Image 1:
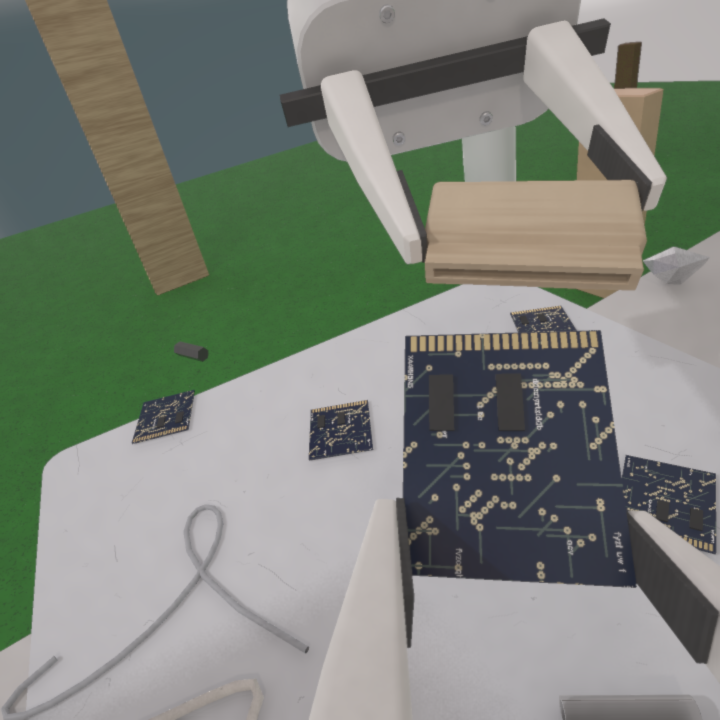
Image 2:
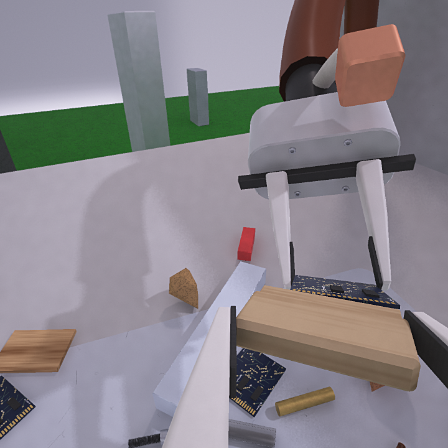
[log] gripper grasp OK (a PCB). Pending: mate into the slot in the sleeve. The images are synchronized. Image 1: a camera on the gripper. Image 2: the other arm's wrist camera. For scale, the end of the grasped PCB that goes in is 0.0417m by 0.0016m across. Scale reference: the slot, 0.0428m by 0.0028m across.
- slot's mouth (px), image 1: (527, 276)
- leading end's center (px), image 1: (499, 334)
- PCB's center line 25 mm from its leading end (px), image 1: (506, 446)
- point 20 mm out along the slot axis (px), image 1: (525, 344)
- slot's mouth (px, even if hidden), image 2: (326, 305)
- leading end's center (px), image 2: (342, 299)
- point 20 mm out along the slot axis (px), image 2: (330, 283)
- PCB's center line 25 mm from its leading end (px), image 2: (337, 288)
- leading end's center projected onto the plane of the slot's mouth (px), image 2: (340, 317)
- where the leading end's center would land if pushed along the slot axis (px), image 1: (502, 286)
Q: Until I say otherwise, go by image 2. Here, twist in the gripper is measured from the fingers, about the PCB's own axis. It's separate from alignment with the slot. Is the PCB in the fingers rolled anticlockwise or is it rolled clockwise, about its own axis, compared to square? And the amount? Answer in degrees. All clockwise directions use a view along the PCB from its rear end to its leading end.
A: 10° anticlockwise
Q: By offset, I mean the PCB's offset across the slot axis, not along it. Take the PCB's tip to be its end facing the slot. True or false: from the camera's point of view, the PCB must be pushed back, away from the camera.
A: False
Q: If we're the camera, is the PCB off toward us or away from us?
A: away from us
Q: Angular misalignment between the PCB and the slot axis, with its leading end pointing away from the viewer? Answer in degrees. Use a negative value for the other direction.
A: -15
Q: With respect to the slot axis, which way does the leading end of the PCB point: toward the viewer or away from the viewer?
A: toward
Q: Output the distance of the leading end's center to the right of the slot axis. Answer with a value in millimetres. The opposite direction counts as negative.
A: 5.5
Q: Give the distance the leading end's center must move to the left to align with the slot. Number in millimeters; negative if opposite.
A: 5.5
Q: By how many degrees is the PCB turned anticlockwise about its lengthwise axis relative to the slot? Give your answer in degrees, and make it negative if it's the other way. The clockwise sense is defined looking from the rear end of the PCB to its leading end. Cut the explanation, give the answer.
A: -1
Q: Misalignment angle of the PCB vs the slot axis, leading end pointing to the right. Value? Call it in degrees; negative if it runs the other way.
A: 6
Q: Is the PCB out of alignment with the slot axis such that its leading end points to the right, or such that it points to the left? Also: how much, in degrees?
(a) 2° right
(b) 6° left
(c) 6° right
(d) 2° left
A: c
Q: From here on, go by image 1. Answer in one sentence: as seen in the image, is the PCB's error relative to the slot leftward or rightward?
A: Its error is leftward.
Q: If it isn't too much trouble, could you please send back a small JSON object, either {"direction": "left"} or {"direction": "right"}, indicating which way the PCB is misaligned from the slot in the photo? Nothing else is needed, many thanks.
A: {"direction": "left"}
